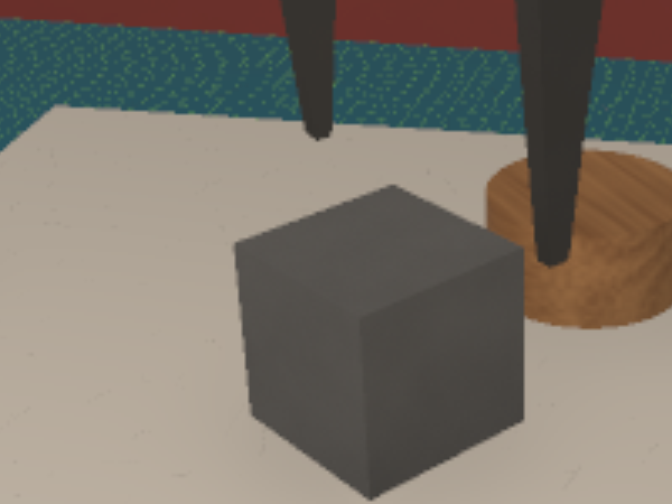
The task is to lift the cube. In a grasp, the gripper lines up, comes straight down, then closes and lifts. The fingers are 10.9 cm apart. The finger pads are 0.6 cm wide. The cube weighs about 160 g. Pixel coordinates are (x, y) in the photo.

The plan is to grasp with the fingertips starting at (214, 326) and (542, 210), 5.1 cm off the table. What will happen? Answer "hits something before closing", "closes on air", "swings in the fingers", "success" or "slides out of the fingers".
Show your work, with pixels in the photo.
Way in: clear.
The fingers overlap it by 0.6 cm from their tips.
Width at the pads: 5.7 cm
Once gripped, the pads press on it about 5° from head-on.
Weight: about 160 g
Center of mass: (382, 334), 0.3 cm horizontally from the middle of where it's gripped
The pads can hold that.
Answer: success
